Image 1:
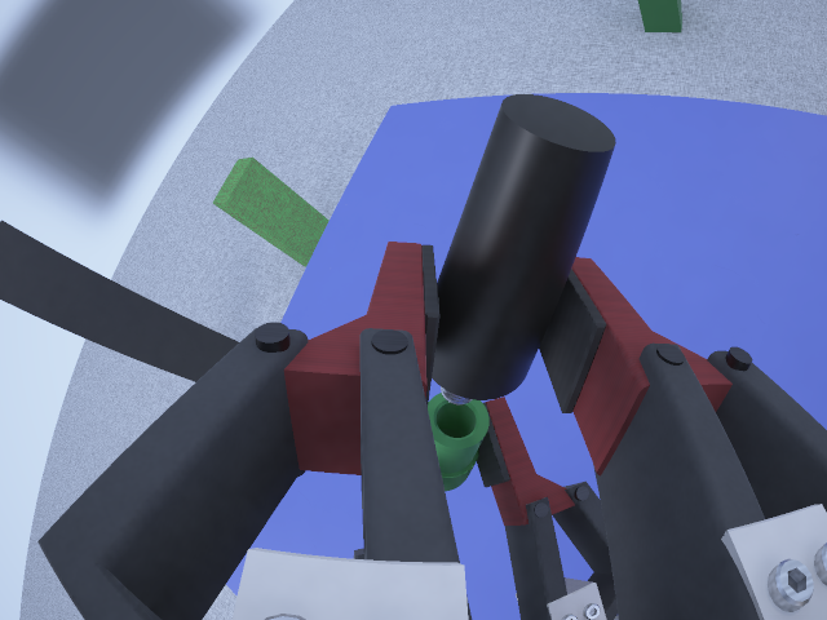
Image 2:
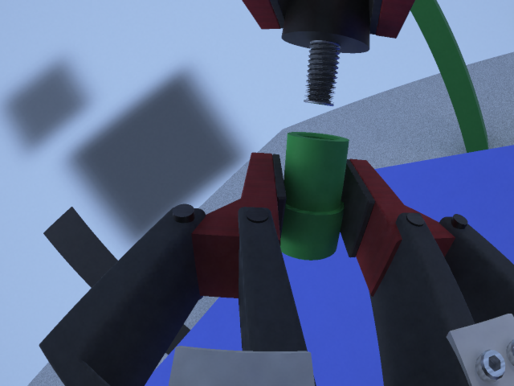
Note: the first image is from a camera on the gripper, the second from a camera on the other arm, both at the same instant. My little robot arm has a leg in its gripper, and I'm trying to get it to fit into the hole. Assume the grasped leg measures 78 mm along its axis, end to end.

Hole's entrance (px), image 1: (456, 418)
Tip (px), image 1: (457, 389)
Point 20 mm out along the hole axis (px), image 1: (469, 382)
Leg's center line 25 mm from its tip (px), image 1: (480, 335)
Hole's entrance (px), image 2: (318, 136)
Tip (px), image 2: (318, 104)
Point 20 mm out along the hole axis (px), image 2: (323, 70)
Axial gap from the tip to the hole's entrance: 9.7 mm
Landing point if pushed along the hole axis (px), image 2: (315, 134)
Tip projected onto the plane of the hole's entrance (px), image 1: (452, 406)

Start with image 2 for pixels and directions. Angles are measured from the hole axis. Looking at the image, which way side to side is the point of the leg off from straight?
Left

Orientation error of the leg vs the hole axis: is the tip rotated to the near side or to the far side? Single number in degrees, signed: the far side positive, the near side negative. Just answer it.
1

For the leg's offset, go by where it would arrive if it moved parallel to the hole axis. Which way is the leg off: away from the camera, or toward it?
away

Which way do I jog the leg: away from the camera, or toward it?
toward

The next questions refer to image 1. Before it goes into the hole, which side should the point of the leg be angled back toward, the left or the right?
It should be angled back toward the right.
